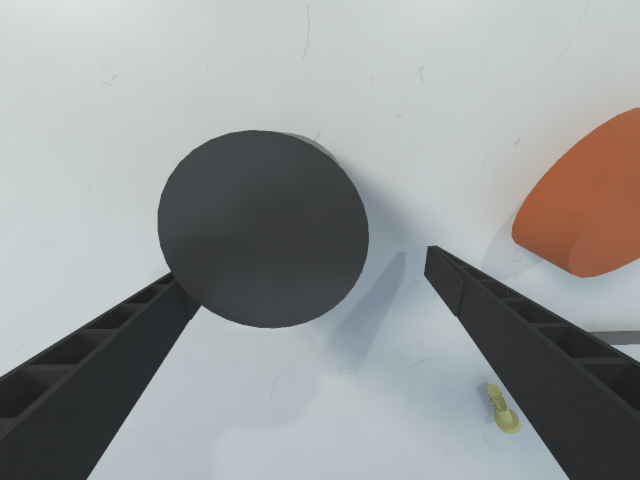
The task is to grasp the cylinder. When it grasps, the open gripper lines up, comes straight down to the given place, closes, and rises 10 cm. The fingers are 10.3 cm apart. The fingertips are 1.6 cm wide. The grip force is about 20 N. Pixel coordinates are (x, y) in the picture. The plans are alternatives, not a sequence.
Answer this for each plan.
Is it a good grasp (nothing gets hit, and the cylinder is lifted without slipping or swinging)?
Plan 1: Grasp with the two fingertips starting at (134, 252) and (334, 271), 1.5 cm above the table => No
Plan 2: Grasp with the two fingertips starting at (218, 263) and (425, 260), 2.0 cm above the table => No
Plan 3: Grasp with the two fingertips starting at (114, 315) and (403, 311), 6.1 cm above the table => No
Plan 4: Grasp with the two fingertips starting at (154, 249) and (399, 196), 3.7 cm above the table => Yes
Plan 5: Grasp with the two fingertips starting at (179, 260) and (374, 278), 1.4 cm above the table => No
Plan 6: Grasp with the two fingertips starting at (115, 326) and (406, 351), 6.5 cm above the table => No
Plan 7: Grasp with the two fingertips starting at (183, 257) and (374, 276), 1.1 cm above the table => No
